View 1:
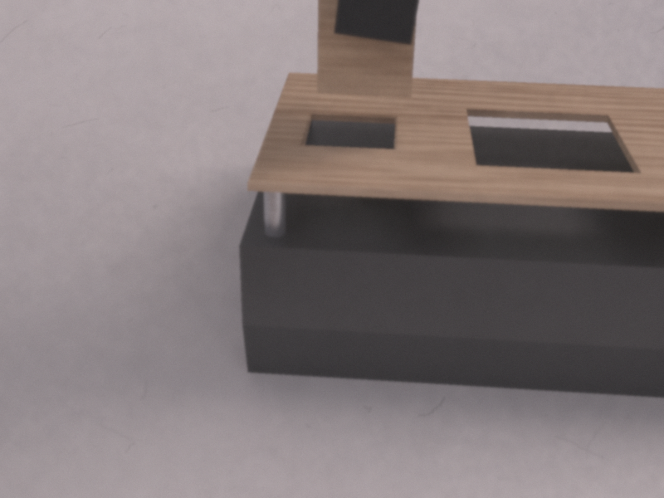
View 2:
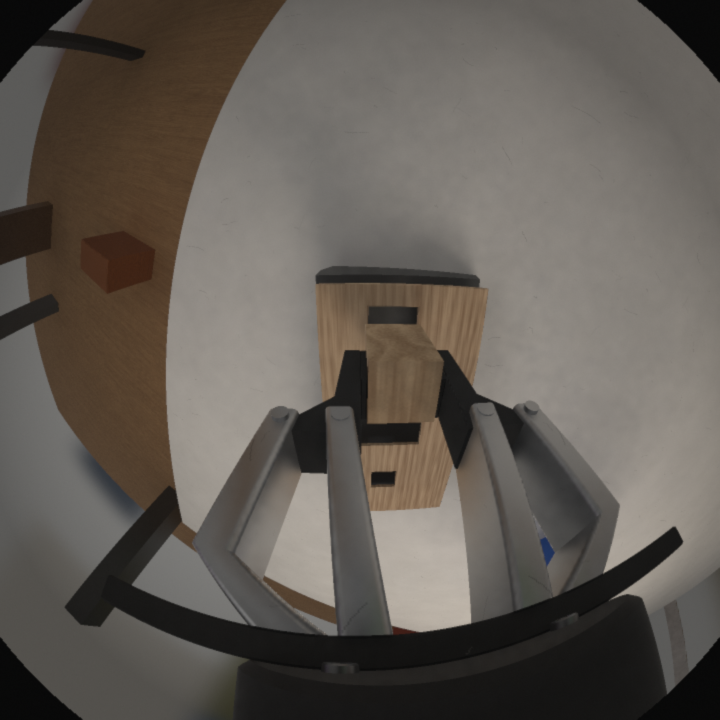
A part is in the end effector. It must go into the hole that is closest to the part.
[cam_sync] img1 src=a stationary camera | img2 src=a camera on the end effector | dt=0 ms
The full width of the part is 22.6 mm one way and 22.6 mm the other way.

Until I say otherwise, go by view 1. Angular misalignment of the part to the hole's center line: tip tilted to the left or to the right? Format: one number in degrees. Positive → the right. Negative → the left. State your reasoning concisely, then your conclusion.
Tip at (366, 80)
10 mm back along its center line: (367, 40)
If it were straight, that would be at (367, 40)
The difference has a component of 0.0 px to the right
At about 4.09 px/mm, that's 0.0 / 4.09 = 0.0 mm
Its tail end leans asin(0.0 / 10) = 0° that way
So: 0
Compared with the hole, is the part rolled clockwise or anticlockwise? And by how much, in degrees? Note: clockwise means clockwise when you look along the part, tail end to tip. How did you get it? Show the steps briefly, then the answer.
Across its tip, its midline runs from (321, 78) to (411, 82)
Matched to the hole, that would run from (321, 78) to (411, 82)
So it's rolled about 0°
So: 0°
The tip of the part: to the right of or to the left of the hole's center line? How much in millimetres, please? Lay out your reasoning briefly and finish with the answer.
Tip at (366, 80), hole at (351, 129)
Gap along the axis ≈ 14.1 mm
Pushed straight in, it lands at (363, 133)
Its miss has a component of 12.8 px to the right
Scale that way ≈ 3.86 px/mm
Offset = 12.8 / 3.86 = 3.3 mm
So: Right, 3.3 mm
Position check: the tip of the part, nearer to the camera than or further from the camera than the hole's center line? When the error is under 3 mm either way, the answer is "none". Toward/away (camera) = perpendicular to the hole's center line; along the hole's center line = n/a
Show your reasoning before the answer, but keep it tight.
View 1: tip at (366, 80), hole at (351, 129)
View 2: tip at (391, 349), hole at (392, 330)
Let g be the gap along the axis, d the offset away from view 1's camera, and s the offset to the right in view 1
s ≈ 3.3 mm
In view 1 it looks 12.4 mm out along the axis: 0.93 g + 0.37 d = 12.4
In view 2 it looks -3.1 mm across the axis (right is positive): 0.95 d - 0.32 s = -3.1
Solving: g = 14.2 mm, d = -2.2 mm
So: none
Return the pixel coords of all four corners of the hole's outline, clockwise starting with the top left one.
(311, 112), (395, 115), (394, 148), (302, 144)
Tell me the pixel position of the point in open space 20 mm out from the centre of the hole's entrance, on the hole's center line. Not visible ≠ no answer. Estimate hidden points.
(353, 54)
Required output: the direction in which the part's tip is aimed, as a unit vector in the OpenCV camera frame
[-0.02, 0.87, 0.49]
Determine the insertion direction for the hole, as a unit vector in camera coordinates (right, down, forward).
[-0.02, 0.87, 0.49]
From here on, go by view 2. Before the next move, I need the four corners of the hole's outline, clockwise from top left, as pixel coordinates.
(368, 306), (418, 307), (415, 353), (367, 353)
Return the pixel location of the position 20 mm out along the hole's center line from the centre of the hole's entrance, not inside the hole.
(398, 347)
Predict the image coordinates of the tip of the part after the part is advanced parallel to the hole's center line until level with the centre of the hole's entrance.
(388, 337)
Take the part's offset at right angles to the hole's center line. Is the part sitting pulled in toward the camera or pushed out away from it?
Pushed out away from the camera, 2.5 mm.
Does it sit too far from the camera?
Yes.
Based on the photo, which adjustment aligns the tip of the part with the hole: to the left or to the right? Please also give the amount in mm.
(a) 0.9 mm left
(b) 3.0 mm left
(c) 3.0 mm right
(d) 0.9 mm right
c
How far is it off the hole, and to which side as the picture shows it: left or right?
3.0 mm to the left
